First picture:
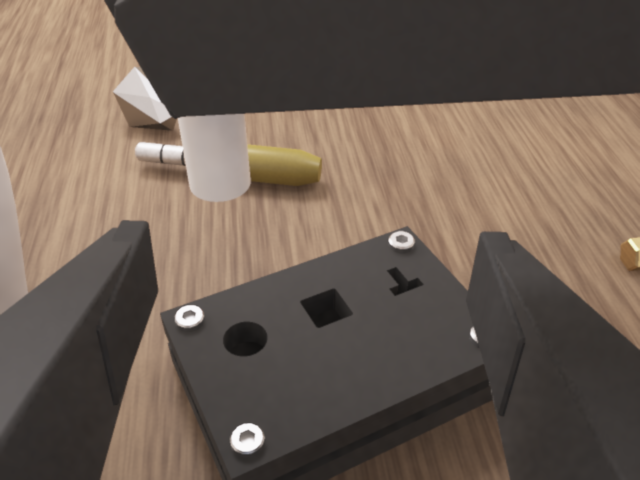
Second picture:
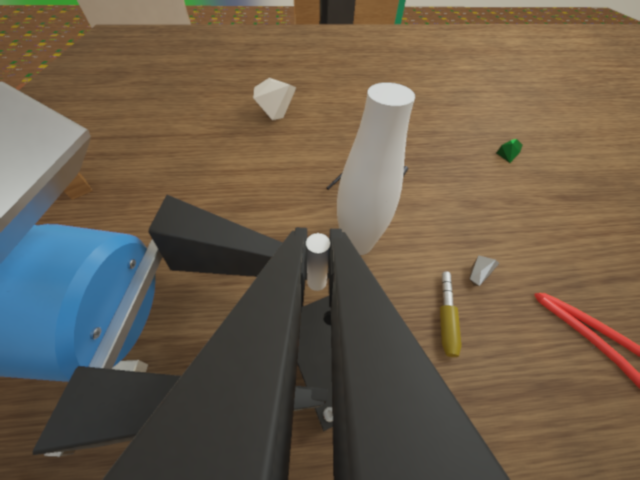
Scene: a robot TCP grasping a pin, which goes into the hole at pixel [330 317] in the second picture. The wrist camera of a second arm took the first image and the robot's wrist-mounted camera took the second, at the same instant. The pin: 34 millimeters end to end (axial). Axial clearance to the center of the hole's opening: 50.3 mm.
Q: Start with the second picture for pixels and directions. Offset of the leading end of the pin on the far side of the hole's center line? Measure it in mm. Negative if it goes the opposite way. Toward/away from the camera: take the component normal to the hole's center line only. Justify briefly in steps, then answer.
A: The second picture: tip at [316, 282], hole at [330, 317]
The first picture: tip at [220, 182], hole at [245, 338]
Let g be the gap along the axis, d the offset away from the second picture's camera, and s the offset to the right in the second picture
s ≈ -9.5 mm
In the second picture it looks 15.9 mm out along the axis: 0.35 g + 0.93 d + 0.07 s = 15.9
In the first picture it looks 24.5 mm out along the axis: 0.63 g + 0.18 d + 0.75 s = 24.5
Solving: g = 50.5 mm, d = -1.2 mm
So: -1.2
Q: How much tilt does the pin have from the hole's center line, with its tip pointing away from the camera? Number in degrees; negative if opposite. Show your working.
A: Tip at [316, 282]
30 mm back along its center line: [318, 248]
If it were straight, that would be at [318, 248]
The difference has a component of 0.0 px towards the camera
At about 2.0 px/mm, that's 0.0 / 2.0 = 0.0 mm
Its back end leans asin(0.0 / 30) = 0° that way
So: 0
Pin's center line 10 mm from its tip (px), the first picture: [212, 127]
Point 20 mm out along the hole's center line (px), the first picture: [237, 275]
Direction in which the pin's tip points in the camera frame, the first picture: [0.00, 0.72, 0.69]
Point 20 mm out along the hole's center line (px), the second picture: [332, 305]
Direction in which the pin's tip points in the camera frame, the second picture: [-0.02, 0.59, 0.80]
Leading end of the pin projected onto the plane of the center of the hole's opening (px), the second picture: [315, 318]
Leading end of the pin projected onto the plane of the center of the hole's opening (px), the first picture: [245, 374]
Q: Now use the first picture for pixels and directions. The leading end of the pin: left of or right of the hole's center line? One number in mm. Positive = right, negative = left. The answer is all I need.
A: -1.0
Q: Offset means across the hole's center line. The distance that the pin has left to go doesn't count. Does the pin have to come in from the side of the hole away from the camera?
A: No
